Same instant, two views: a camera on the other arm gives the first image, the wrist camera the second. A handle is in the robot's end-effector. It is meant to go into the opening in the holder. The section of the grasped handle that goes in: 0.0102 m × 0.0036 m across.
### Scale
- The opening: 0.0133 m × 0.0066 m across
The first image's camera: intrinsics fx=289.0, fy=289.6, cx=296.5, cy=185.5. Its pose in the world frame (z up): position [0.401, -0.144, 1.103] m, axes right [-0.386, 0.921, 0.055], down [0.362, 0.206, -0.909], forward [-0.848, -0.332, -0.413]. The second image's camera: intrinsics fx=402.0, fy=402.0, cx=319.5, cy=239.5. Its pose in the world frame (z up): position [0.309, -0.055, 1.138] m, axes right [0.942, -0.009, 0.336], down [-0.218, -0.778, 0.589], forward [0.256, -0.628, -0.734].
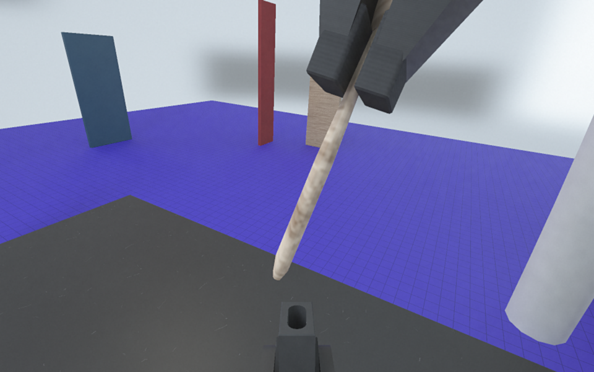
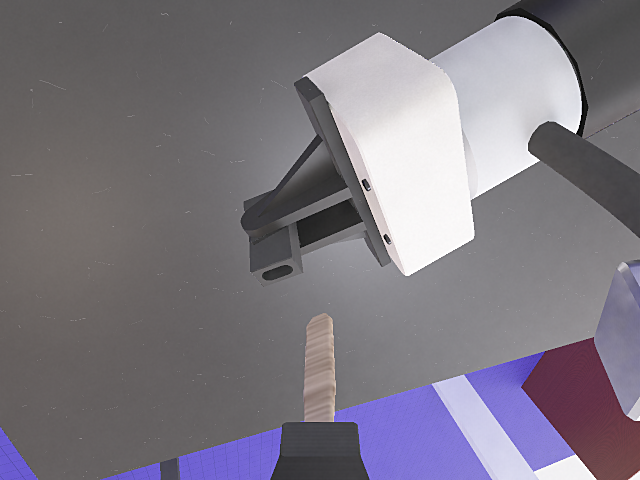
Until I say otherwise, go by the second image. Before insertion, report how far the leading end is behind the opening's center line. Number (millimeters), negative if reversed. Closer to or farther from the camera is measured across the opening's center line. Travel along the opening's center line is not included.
1.4

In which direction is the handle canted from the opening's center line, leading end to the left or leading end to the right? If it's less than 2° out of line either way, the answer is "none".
right

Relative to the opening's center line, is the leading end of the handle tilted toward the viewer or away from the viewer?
away

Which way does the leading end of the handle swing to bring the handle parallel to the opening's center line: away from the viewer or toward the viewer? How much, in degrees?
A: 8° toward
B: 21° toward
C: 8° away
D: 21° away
B

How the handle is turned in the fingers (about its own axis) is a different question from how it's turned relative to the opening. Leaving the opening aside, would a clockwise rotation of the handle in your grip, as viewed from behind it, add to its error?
No

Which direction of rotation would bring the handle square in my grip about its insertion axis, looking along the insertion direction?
Clockwise

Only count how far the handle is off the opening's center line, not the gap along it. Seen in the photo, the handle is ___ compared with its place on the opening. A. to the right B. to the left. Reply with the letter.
A

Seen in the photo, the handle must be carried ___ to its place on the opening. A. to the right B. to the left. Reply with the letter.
B
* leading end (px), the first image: [276, 274]
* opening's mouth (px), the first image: [297, 316]
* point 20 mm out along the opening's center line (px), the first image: [297, 262]
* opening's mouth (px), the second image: [277, 272]
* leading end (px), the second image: [319, 317]
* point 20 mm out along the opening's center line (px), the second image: [281, 314]
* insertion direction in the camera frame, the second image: [-0.14, -0.72, 0.67]
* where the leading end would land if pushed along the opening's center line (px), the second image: [311, 270]
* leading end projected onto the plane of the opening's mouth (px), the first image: [277, 342]
